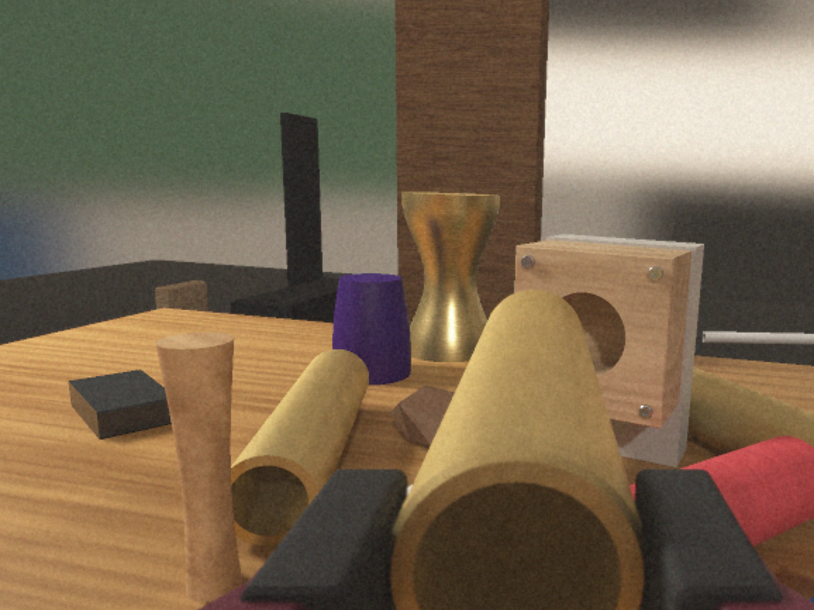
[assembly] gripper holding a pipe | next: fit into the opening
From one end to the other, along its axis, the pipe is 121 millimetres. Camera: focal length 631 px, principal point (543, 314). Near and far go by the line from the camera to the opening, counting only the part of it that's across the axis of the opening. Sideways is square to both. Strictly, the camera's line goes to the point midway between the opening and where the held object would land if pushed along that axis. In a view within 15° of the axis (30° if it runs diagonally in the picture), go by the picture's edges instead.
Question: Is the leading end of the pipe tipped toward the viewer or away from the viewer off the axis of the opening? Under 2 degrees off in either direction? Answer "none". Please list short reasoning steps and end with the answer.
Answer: Leading end at (533, 338)
50 mm back along its center line: (530, 387)
If it were straight, that would be at (442, 383)
The difference has a component of 65.3 px toward the viewer
At about 3.8 px/mm, that's 65.3 / 3.8 = 17.2 mm
Its rear end leans asin(17.2 / 50) = 20° that way, so its leading end points away from the viewer
=> Away

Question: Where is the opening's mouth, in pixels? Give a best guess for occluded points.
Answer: (583, 335)

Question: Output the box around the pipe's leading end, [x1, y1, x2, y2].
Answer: [485, 289, 582, 385]

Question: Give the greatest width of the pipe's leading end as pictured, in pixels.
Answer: 98

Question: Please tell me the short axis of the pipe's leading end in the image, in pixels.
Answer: 95

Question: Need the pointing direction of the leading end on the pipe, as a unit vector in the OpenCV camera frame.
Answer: [0.00, -0.18, 0.98]

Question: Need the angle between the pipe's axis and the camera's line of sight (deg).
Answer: 13

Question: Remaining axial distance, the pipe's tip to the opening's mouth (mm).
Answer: 41.5 mm

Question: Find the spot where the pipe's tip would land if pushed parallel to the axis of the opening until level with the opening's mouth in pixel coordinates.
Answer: (581, 314)

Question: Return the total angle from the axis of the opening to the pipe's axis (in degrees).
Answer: 23
